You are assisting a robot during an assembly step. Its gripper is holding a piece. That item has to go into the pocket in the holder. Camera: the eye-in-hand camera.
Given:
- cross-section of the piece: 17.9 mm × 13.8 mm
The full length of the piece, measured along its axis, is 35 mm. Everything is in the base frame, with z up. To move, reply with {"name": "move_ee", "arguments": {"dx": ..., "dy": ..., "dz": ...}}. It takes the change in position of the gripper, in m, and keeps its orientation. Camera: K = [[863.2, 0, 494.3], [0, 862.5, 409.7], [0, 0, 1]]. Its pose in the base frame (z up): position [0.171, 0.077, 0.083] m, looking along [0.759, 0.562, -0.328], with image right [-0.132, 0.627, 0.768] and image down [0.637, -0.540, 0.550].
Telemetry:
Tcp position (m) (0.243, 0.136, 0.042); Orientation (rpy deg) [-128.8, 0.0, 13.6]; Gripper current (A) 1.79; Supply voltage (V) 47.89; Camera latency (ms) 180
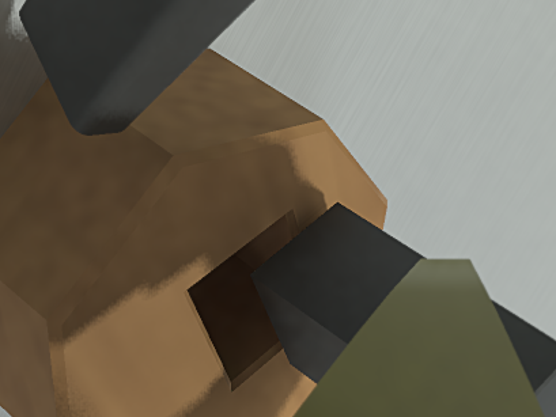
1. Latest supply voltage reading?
47.89 V
